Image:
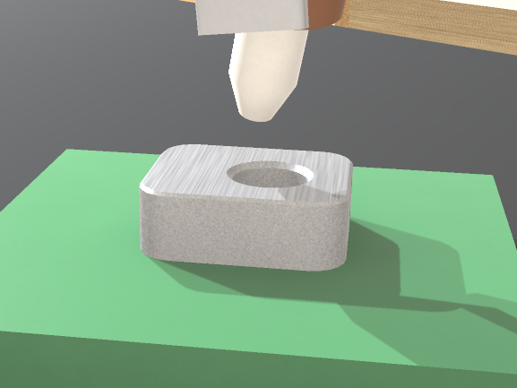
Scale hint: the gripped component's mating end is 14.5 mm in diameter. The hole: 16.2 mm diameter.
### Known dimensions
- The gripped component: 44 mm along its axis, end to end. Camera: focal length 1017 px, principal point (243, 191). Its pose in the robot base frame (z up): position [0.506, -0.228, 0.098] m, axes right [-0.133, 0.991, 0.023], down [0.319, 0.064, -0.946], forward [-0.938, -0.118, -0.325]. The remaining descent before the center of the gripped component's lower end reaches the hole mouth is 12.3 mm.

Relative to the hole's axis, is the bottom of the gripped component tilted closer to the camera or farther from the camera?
farther
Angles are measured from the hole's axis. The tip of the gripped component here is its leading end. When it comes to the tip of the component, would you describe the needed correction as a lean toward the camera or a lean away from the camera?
Toward
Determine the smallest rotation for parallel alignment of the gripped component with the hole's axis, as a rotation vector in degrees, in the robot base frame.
[10, -12, 0]
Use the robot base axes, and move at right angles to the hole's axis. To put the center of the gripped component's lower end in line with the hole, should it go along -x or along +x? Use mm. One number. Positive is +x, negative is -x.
3.3
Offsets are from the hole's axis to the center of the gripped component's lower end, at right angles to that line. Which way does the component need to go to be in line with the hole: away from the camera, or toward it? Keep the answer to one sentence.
It needs to go toward the camera.
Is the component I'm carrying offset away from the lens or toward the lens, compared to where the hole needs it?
It's offset away from the lens.
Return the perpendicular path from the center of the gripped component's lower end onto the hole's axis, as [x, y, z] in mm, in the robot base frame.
[3.3, 3.8, 0.0]
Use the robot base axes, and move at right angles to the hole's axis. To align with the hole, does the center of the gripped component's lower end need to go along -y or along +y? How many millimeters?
3.8 mm +y
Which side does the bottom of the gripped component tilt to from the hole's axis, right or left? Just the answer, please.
left
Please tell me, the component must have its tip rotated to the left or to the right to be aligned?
To the right.
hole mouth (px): (270, 173)
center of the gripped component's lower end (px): (255, 113)
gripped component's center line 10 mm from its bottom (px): (264, 71)
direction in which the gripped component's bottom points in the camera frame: [-0.17, 0.83, 0.53]
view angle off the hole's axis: 72 degrees
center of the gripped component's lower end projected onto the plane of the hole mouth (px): (254, 168)
